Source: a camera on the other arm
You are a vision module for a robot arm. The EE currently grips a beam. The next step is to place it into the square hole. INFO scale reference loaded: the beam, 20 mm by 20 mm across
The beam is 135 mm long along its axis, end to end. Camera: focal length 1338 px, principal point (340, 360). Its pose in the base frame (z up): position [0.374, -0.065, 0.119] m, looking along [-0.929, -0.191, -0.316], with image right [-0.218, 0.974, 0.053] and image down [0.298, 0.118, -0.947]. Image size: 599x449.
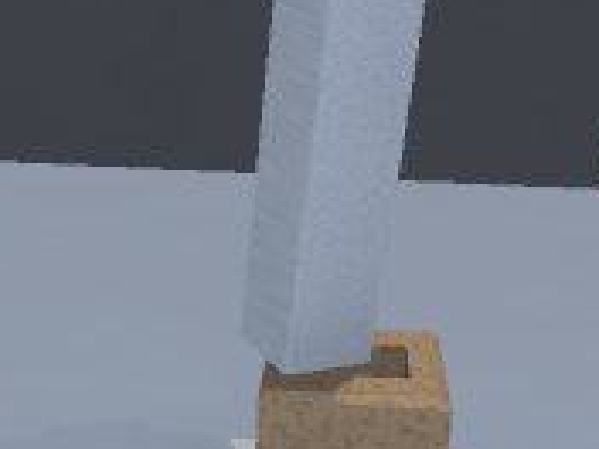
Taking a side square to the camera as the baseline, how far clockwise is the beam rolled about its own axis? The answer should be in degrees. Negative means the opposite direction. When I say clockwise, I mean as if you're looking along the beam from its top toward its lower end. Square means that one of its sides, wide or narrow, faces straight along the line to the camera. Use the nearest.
-33

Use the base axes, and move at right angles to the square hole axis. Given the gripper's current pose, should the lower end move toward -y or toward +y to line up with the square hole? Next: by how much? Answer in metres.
+y, 0.0102 m

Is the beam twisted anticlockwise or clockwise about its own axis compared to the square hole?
Anticlockwise

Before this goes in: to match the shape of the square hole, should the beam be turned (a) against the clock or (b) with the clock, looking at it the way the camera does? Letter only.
b

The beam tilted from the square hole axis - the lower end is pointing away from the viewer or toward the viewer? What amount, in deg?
Away, 8°

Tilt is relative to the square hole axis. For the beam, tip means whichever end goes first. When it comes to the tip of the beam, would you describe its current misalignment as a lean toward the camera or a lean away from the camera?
Away

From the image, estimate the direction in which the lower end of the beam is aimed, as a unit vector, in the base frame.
[-0.12, -0.10, -0.99]

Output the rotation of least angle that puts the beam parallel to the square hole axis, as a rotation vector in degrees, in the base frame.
[6, -7, 0]

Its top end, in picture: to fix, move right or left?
left

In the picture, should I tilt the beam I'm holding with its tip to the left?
No

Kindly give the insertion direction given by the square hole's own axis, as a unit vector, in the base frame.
[0.00, 0.00, -1.00]
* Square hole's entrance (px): (357, 359)
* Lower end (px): (304, 346)
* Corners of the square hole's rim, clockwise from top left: (308, 340), (407, 346), (410, 378), (304, 373)
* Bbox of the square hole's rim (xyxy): [304, 340, 410, 378]
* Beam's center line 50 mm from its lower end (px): (335, 102)
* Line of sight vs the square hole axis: 72°
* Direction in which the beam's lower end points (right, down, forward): [-0.13, 0.89, 0.44]
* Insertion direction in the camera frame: [-0.05, 0.95, 0.32]
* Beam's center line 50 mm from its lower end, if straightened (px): (316, 93)
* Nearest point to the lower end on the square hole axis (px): (358, 347)
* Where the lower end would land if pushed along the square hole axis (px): (304, 358)
